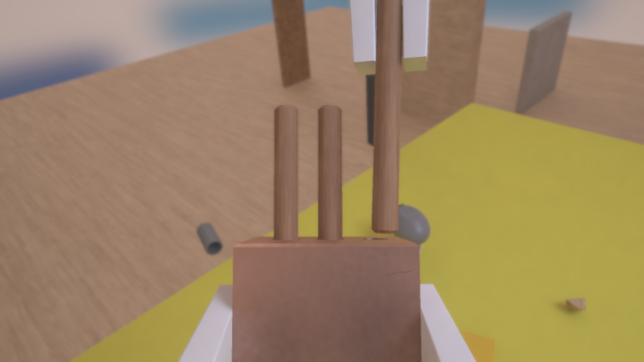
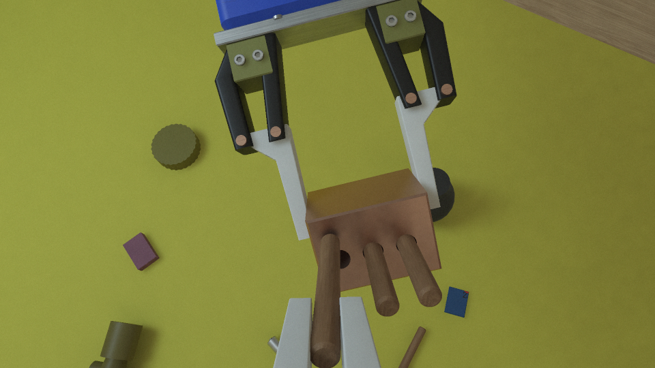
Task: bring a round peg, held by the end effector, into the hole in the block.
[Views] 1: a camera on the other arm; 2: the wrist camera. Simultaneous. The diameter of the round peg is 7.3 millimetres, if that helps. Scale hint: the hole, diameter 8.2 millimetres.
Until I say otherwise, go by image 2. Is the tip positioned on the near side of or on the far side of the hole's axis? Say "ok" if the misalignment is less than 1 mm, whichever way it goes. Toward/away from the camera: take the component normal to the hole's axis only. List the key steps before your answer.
Image 2: tip at (330, 241), hole at (340, 259)
Image 1: tip at (384, 233), hole at (374, 238)
Let g be the gap along the axis, d the offset away from image 2's camera, and s the offset to the right in image 2
s ≈ -3.2 mm
In image 2 it looks -6.9 mm out along the axis: 0.44 g + 0.9 d + 0.02 s = -6.9
In image 1 it looks 1.6 mm out along the axis: 1.0 g + 0.06 d = 1.6
Solving: g = 2.1 mm, d = -8.6 mm
Answer: near side
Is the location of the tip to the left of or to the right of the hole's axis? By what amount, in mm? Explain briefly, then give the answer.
Tip at (330, 241), hole at (340, 259)
Gap along the axis ≈ 2.2 mm
Pushed straight in, it lands at (330, 239)
Its miss has a component of 8.3 px left
Scale that way ≈ 2.57 px/mm
Offset = 8.3 / 2.57 = 3.2 mm
Answer: left, 3.2 mm
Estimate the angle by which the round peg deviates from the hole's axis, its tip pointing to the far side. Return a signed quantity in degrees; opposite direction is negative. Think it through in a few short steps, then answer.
If it were straight, the round peg would be seen about 24° from end-on
It's seen about 23° from end-on
Its back end leans 24 - 23 = 1° to the near side, so its tip points to the far side
Answer: 1
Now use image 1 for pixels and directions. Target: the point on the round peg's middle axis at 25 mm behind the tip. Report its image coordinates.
(386, 143)
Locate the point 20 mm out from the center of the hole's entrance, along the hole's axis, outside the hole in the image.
(374, 172)
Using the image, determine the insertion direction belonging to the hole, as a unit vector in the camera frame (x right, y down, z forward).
[0.00, 1.00, -0.07]
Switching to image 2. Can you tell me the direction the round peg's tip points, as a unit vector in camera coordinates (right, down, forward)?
[0.02, -0.26, 0.96]
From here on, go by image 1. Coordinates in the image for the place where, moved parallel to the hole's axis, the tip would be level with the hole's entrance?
(384, 240)
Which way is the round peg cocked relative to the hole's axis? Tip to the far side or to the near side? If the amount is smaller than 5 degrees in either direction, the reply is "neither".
neither
